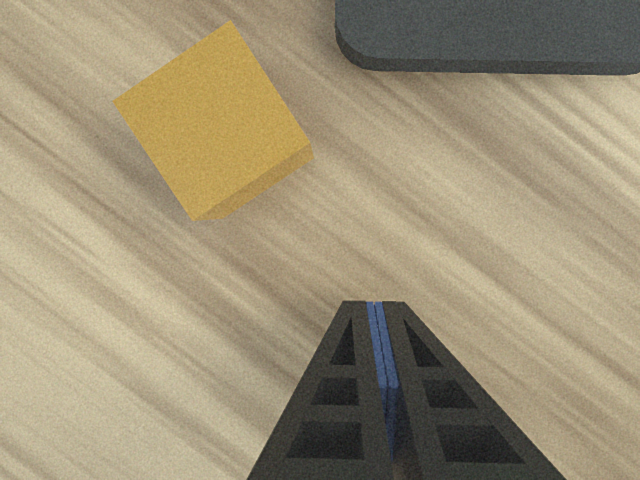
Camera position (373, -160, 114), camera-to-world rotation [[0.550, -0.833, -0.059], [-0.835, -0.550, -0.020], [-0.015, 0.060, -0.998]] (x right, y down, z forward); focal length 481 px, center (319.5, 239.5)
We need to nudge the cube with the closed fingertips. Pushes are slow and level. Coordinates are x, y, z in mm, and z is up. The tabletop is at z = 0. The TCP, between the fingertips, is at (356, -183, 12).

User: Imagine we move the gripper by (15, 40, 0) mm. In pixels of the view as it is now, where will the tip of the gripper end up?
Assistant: (252, 171)

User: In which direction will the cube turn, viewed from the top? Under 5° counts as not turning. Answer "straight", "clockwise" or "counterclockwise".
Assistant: straight
